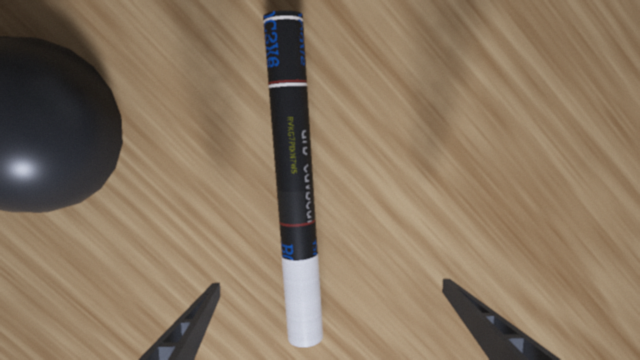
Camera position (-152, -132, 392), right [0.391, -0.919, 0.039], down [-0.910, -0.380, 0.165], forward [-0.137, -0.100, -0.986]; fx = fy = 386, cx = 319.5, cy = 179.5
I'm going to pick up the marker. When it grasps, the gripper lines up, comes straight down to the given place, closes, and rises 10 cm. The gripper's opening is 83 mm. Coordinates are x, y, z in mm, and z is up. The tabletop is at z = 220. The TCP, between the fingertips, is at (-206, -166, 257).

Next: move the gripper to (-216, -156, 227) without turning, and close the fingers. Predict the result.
It's held firmly, and lifts cleanly.

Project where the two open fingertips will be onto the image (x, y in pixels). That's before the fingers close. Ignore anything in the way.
(204, 269) and (389, 266)

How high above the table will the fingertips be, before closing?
7 mm

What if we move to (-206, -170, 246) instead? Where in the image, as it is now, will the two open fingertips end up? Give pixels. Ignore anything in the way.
(233, 280) and (440, 277)

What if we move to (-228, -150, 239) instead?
(174, 301) and (372, 297)

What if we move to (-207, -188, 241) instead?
(277, 292) and (475, 289)

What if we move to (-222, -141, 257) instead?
(140, 302) and (365, 298)

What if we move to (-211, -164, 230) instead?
(224, 270) and (411, 267)

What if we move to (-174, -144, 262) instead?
(187, 190) and (429, 188)

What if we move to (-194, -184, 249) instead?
(277, 269) and (487, 265)

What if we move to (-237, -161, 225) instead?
(201, 312) and (380, 309)
